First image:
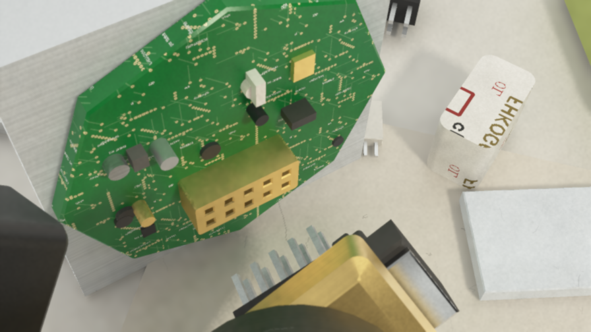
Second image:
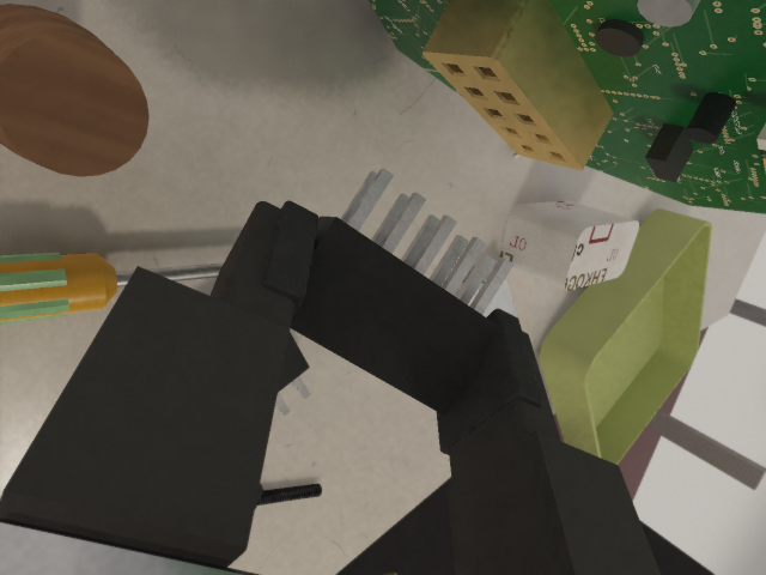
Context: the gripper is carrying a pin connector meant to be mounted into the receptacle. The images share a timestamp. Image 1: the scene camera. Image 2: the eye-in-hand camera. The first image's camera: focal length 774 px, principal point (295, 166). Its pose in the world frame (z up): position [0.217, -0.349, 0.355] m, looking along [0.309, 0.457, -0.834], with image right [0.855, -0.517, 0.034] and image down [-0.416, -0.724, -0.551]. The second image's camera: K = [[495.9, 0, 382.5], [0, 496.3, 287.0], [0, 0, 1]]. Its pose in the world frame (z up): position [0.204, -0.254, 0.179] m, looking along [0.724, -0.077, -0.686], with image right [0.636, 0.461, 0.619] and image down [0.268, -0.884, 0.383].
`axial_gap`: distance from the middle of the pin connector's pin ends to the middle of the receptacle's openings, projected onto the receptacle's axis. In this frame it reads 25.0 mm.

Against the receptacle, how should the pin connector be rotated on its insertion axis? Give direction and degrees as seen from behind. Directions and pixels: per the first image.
Clockwise 28.3°
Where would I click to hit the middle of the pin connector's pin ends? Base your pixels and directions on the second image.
(442, 218)
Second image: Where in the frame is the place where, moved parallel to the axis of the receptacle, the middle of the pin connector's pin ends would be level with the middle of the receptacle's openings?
(499, 109)
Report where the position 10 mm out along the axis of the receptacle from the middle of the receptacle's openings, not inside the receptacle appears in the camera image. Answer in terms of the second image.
(486, 160)
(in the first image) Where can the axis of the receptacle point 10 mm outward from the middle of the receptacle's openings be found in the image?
(262, 218)
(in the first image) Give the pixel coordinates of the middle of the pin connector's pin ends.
(277, 254)
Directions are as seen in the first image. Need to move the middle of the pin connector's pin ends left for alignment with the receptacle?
No
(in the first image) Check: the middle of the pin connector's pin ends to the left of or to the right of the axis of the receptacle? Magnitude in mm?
2.7 mm left
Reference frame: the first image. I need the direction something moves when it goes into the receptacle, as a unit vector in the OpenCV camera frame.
[-0.52, -0.72, 0.46]
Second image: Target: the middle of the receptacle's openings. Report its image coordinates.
(509, 116)
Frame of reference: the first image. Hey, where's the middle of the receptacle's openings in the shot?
(248, 197)
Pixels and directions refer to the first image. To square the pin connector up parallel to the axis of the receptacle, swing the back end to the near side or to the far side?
Far side
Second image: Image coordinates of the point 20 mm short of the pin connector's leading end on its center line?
(391, 299)
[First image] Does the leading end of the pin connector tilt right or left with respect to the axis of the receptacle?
Right
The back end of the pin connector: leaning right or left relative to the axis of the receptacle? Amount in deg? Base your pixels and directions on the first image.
7.0° left
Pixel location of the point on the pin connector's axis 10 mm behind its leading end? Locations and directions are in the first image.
(288, 278)
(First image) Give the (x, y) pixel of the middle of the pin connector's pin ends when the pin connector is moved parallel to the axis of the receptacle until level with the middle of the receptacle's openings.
(242, 202)
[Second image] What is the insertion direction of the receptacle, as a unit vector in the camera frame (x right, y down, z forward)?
[0.46, -0.88, -0.08]
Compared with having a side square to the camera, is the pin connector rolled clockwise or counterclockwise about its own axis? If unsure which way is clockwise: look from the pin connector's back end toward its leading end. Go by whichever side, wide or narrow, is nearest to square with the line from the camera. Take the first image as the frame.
Counterclockwise
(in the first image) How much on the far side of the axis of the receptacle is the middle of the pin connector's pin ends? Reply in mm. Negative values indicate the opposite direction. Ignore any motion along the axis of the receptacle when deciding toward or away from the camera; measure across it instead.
0.3
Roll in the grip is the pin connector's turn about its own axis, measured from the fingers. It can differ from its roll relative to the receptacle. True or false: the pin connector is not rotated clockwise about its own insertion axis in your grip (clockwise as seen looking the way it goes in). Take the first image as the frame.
True
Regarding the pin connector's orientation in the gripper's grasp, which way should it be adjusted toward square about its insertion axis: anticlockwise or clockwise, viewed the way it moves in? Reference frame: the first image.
Clockwise
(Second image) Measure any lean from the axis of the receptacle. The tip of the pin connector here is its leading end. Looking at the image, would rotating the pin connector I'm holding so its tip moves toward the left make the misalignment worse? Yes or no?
No
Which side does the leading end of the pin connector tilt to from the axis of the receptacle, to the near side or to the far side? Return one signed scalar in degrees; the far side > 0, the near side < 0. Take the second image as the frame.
6.0
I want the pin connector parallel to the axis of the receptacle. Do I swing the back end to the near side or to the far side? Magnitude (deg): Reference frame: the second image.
6.0° to the far side
